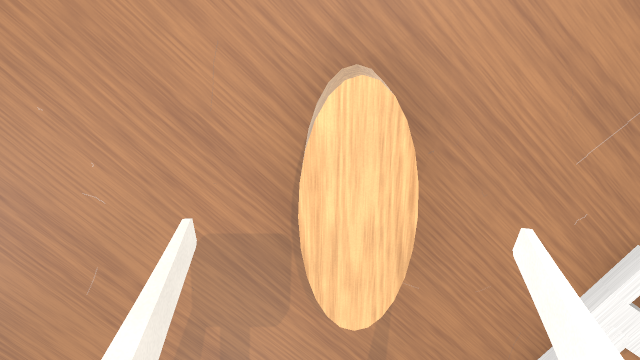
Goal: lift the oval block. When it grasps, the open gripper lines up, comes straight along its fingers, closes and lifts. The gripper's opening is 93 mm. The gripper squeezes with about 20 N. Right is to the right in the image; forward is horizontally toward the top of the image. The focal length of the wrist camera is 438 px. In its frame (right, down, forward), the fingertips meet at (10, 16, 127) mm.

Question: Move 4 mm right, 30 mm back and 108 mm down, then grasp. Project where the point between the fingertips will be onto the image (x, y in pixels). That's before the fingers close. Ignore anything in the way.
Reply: (348, 188)

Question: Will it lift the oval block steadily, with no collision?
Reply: Yes

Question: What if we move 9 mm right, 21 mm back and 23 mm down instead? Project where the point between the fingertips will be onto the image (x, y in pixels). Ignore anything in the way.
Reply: (374, 256)

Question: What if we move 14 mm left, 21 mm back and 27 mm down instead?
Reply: (309, 248)

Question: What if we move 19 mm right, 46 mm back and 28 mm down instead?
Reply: (396, 305)

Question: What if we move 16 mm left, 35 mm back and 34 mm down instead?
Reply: (306, 270)

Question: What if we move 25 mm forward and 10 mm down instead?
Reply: (355, 140)

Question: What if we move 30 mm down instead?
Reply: (349, 193)

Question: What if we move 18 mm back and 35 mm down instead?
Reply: (348, 232)
